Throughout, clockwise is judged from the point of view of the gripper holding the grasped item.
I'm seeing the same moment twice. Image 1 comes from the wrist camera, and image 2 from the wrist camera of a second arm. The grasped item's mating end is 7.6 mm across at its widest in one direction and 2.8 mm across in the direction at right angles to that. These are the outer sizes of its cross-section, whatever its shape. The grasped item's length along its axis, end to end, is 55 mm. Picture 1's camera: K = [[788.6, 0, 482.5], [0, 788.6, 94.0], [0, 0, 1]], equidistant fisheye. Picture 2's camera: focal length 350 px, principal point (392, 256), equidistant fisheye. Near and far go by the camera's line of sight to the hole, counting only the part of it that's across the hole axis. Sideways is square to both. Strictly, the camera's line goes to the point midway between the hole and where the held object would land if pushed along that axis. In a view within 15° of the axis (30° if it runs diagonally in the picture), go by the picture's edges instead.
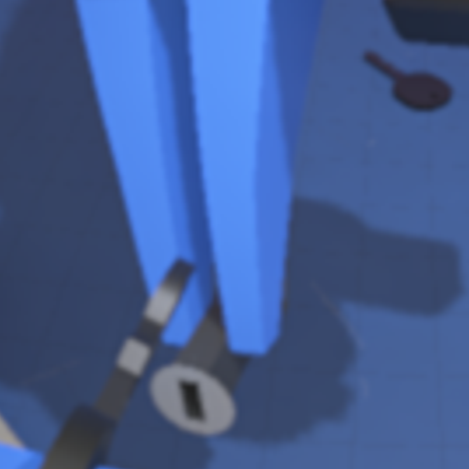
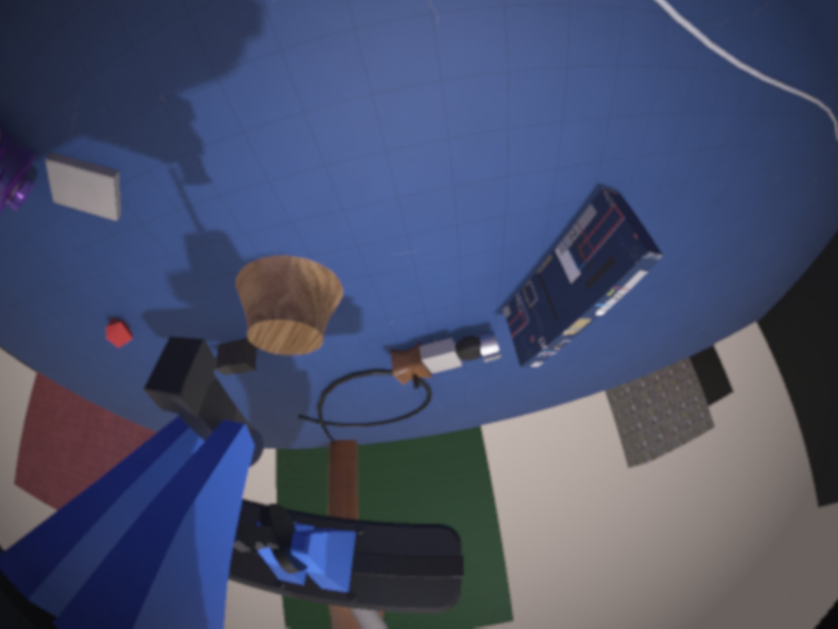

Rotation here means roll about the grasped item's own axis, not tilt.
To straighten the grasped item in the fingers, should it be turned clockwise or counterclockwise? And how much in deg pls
30° counterclockwise
